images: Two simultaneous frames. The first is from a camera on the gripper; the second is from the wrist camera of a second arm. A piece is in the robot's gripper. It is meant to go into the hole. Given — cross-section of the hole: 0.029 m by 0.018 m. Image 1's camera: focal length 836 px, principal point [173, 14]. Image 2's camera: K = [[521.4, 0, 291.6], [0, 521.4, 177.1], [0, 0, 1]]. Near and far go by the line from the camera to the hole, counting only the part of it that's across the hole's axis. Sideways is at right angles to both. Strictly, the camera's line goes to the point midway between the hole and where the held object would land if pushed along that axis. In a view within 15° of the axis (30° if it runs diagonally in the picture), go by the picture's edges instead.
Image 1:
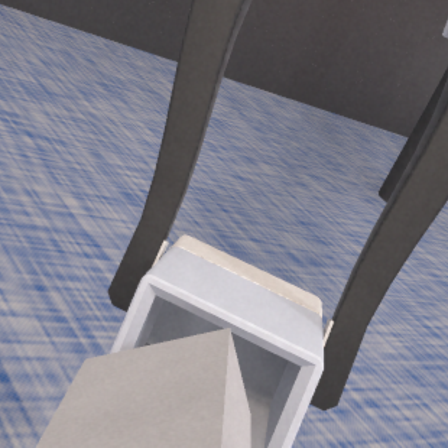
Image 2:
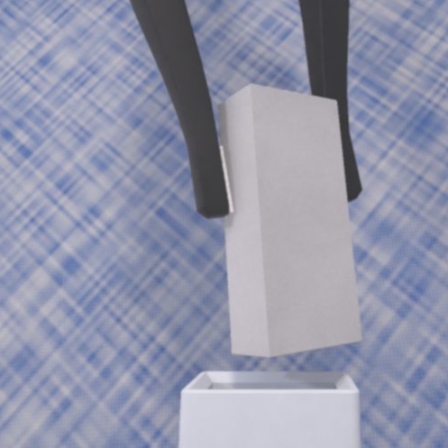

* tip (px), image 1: [167, 386]
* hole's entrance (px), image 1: [206, 379]
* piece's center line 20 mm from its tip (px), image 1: [154, 437]
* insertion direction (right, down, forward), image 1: [0.17, 0.09, 0.98]
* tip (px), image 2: [298, 348]
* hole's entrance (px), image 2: [272, 380]
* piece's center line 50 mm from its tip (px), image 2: [281, 137]
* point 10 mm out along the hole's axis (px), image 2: [272, 333]
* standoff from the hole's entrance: 6.6 mm
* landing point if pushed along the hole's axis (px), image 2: [298, 378]
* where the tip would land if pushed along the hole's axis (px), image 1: [173, 374]
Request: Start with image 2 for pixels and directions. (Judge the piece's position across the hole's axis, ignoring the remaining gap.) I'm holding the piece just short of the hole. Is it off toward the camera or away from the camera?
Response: It's off away from the camera.
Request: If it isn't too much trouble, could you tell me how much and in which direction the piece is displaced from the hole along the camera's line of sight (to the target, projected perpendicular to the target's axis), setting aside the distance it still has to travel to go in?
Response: 1.7 mm away from the camera
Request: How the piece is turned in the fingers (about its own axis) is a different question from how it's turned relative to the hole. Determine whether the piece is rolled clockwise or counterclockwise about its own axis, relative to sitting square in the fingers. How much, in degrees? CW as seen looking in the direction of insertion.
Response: counterclockwise, 13 degrees
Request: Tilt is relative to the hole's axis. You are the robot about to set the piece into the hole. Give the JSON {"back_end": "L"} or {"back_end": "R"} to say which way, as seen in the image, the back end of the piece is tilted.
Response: {"back_end": "L"}
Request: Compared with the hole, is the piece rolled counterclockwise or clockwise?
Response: counterclockwise
